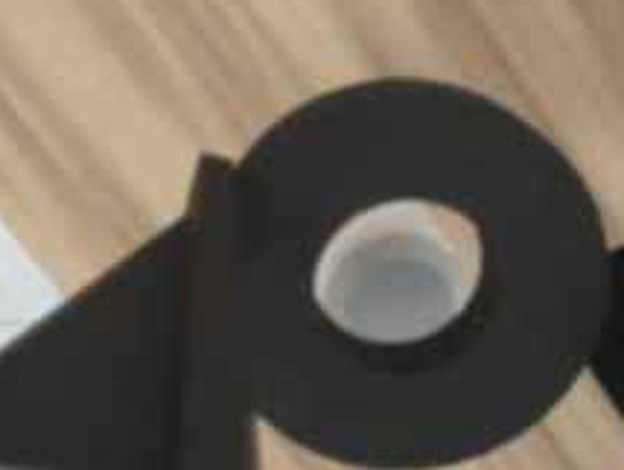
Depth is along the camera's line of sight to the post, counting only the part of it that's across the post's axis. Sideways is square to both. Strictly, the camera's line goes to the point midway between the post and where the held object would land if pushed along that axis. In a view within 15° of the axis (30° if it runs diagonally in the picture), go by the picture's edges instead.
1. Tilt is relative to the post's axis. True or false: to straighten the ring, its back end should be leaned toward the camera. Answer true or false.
false
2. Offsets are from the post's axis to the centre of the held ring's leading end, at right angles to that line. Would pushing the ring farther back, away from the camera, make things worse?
No
